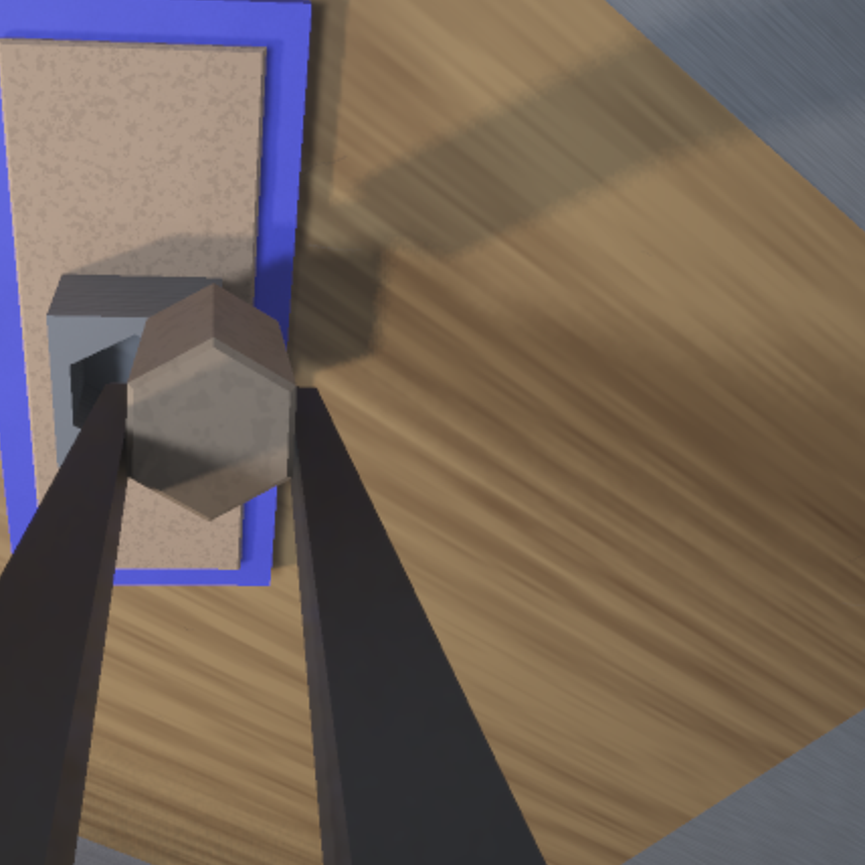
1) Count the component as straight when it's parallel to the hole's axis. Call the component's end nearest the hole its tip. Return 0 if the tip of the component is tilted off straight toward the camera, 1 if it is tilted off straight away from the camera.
1
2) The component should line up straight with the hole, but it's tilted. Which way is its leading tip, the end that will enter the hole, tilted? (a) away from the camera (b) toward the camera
a
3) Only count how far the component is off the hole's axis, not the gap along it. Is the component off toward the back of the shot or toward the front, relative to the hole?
Toward the front
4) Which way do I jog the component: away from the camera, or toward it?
away
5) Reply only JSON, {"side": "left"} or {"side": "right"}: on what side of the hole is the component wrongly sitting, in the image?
{"side": "right"}
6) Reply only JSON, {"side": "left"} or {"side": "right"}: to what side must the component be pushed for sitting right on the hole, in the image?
{"side": "left"}
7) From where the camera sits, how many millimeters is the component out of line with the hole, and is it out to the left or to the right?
16.3 mm, to the right
